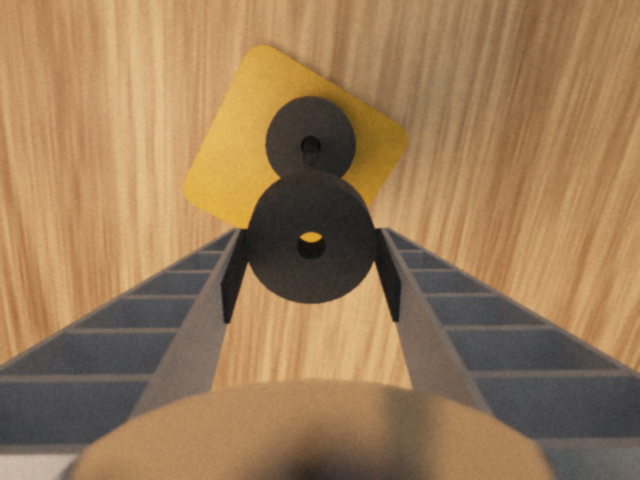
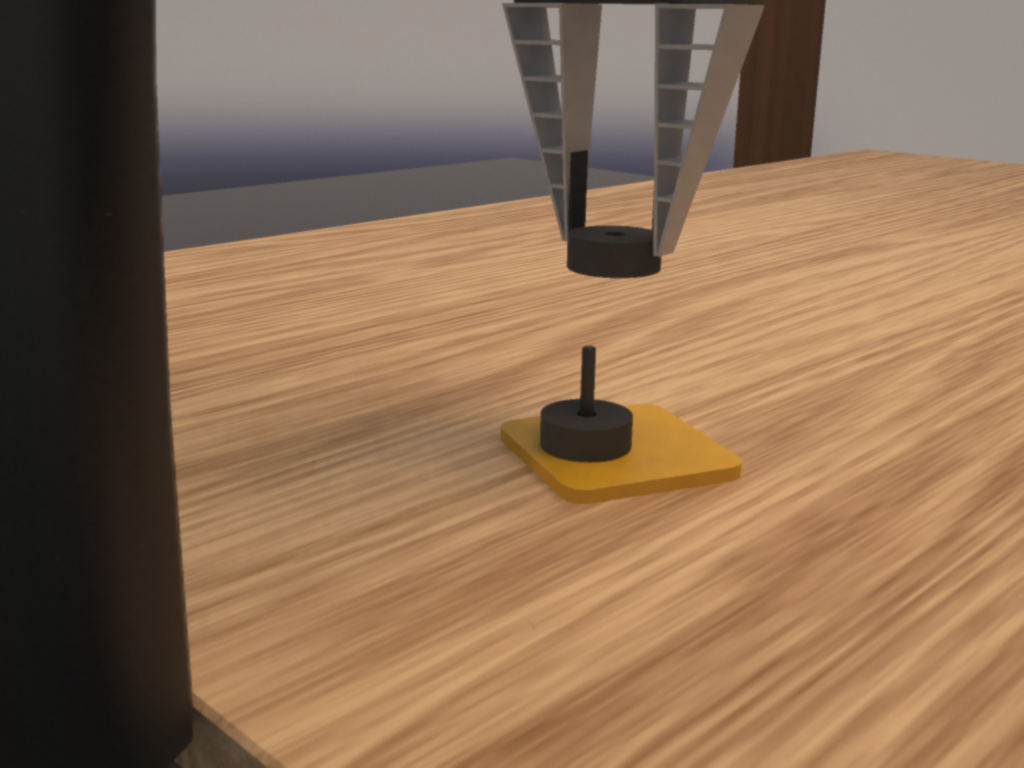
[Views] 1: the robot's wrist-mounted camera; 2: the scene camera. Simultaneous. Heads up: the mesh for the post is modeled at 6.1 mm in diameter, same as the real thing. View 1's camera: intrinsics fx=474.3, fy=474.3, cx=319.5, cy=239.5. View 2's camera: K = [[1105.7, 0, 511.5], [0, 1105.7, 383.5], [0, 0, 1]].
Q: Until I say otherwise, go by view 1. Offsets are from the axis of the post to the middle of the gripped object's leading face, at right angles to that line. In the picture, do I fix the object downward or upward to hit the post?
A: Fix it upward in the picture.

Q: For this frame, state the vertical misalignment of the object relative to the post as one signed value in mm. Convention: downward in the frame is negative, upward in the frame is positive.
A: -16 mm

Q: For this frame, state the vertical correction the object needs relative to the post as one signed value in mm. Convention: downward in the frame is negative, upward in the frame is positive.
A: +16 mm
